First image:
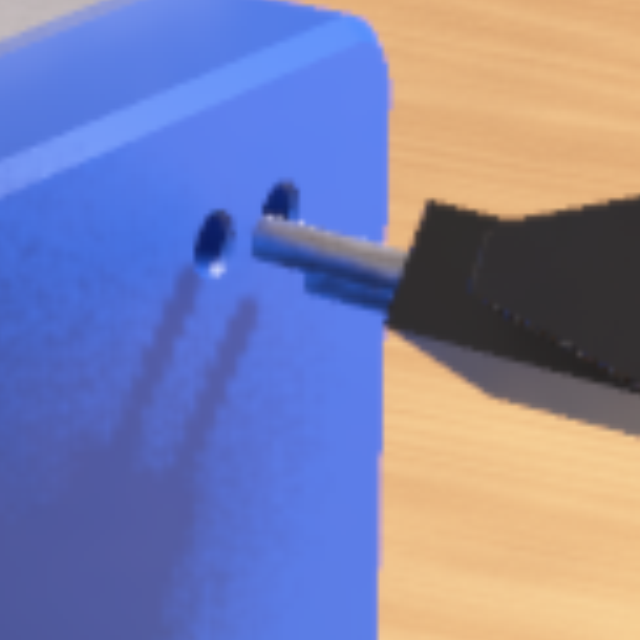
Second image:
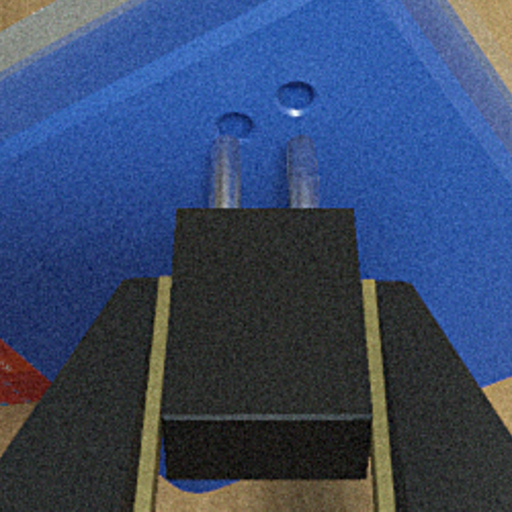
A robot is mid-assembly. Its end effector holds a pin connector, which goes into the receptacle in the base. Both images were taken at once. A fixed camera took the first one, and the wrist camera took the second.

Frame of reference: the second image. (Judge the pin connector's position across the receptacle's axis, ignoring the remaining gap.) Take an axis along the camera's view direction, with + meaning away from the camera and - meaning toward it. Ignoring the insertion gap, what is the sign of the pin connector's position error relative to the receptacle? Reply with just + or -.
+

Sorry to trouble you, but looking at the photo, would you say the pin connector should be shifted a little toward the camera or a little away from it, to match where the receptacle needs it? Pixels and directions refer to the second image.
toward

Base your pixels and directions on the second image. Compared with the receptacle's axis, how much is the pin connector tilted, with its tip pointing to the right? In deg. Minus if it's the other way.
-1
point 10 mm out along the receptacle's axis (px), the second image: x=264, y=176

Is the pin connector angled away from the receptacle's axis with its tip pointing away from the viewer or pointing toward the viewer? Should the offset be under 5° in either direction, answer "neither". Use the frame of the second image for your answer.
neither
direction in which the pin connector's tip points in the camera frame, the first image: [-0.84, -0.24, 0.48]
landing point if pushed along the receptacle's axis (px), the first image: x=241, y=244
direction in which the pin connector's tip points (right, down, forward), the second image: [-0.01, -0.60, 0.80]
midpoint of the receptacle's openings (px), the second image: x=265, y=114

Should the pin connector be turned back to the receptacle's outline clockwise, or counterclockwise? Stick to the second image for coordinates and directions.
counterclockwise

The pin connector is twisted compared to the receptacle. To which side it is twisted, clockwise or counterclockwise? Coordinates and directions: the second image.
Clockwise
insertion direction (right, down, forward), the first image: [-0.84, -0.22, 0.49]
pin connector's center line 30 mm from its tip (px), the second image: x=266, y=378
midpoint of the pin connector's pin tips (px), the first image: x=289, y=255
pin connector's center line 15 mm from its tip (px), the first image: x=476, y=304
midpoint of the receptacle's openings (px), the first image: x=247, y=229
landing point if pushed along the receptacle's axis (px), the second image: x=263, y=121
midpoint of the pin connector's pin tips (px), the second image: x=263, y=146
